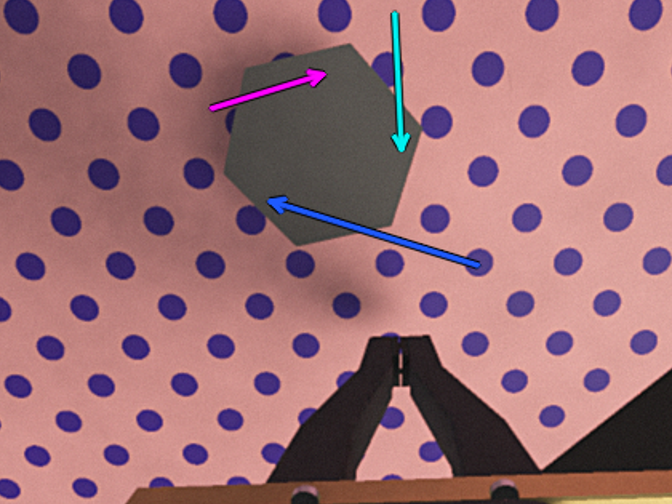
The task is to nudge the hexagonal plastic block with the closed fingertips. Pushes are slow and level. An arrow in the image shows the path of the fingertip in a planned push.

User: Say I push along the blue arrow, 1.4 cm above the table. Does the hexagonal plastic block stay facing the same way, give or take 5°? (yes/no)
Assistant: no
